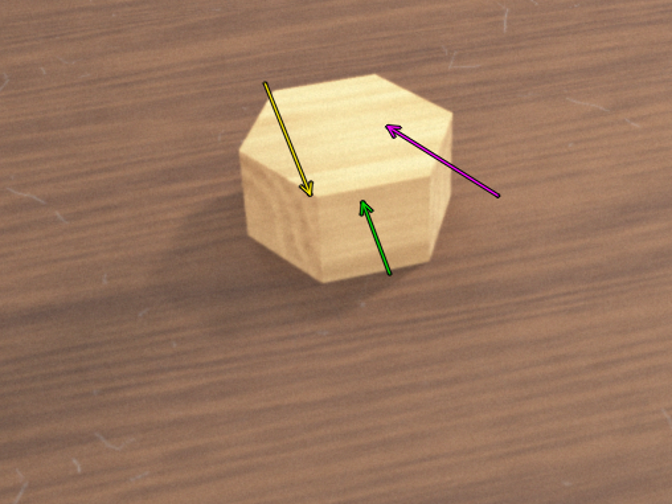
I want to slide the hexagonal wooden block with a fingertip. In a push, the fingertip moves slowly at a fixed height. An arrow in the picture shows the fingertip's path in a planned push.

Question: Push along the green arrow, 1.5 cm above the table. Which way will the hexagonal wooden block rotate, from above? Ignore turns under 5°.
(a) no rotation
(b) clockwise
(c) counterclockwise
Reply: a
